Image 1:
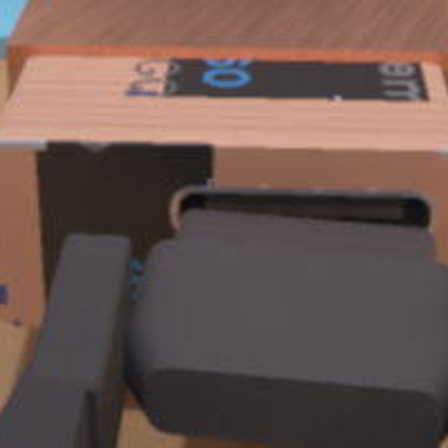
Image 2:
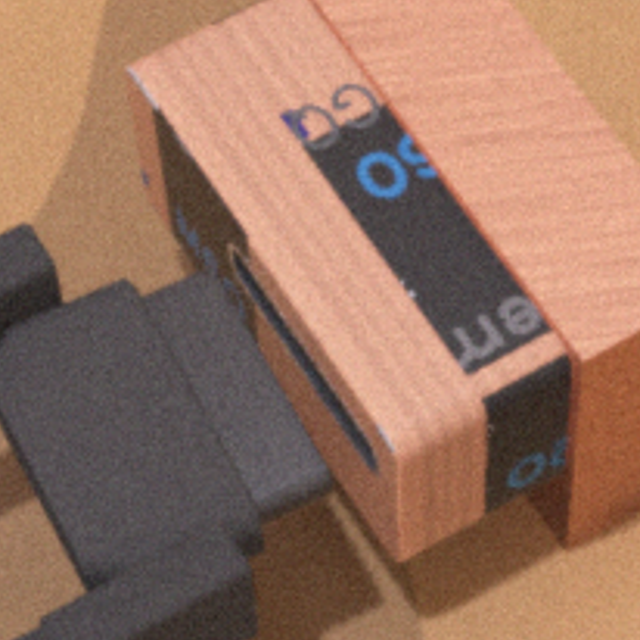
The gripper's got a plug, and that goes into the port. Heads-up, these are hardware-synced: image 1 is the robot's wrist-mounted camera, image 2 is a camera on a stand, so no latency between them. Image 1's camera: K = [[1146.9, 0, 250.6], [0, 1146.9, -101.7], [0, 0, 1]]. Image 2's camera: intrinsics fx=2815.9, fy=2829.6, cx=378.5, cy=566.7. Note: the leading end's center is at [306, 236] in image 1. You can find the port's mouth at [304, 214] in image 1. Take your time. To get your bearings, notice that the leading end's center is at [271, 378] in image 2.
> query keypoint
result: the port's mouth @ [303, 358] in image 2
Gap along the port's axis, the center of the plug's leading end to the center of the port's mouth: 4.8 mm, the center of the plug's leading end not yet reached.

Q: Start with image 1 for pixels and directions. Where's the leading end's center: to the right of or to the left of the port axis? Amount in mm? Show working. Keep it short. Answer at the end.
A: Leading end at [306, 236], port at [304, 214]
Gap along the axis ≈ 4.8 mm
Pushed straight in, it lands at [305, 215]
Its miss has a component of 1.5 px right
Scale that way ≈ 7.13 px/mm
Offset = 1.5 / 7.13 = 0.2 mm
So: Right, 0.2 mm
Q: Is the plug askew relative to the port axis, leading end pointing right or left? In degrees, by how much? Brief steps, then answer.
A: Leading end at [306, 236]
30 mm back along its center line: [293, 396]
If it were straight, that would be at [311, 400]
The difference has a component of 17.9 px left
At about 8.94 px/mm, that's 17.9 / 8.94 = 2.0 mm
Its tail end leans asin(2.0 / 30) = 4° that way, so its leading end points right
So: Right, 4 degrees
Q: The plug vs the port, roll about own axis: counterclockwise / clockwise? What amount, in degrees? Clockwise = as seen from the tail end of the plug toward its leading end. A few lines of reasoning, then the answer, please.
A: Across its leading end, its midline runs from [179, 225] to [434, 247]
Matched to the port, that would run from [179, 228] to [435, 244]
So it's rolled about 1° clockwise
So: Clockwise, 1 degree
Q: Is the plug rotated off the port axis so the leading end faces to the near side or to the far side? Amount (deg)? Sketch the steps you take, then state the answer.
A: Leading end at [306, 236]
30 mm back along its center line: [293, 396]
If it were straight, that would be at [311, 400]
The difference has a component of 4.2 px to the near side
At about 7.13 px/mm, that's 4.2 / 7.13 = 0.6 mm
Its tail end leans asin(0.6 / 30) = 1° that way, so its leading end points to the far side
So: Far side, 1 degree
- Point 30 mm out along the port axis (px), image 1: [308, 368]
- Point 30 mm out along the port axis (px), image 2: [94, 469]
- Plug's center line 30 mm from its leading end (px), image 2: [54, 475]
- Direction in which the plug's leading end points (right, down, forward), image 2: [0.89, -0.41, 0.20]
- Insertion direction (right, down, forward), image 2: [0.85, -0.47, 0.22]
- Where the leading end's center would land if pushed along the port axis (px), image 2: [303, 360]
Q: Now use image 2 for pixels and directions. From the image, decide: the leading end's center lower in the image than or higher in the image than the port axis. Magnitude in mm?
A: Lower, 0.3 mm
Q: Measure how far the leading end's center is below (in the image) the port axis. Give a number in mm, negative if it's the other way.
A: 0.3
